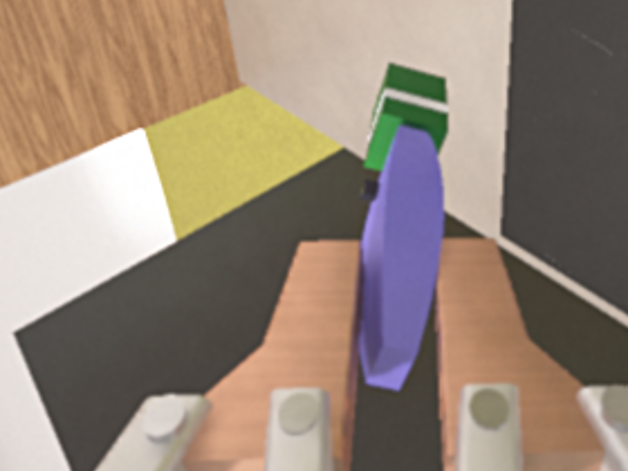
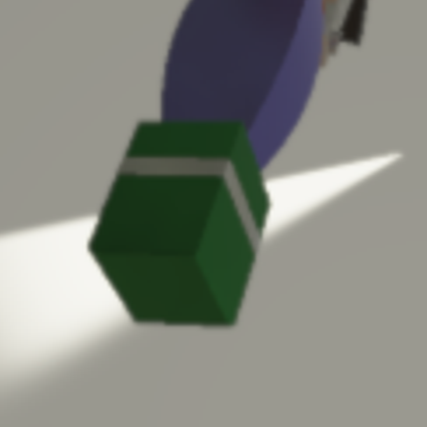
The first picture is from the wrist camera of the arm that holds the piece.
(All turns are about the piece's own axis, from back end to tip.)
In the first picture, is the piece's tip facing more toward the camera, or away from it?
Away

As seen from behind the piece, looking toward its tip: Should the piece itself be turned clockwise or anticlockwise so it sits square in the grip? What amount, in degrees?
Anticlockwise, 18°

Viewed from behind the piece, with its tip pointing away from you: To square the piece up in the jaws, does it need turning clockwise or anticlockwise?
Anticlockwise
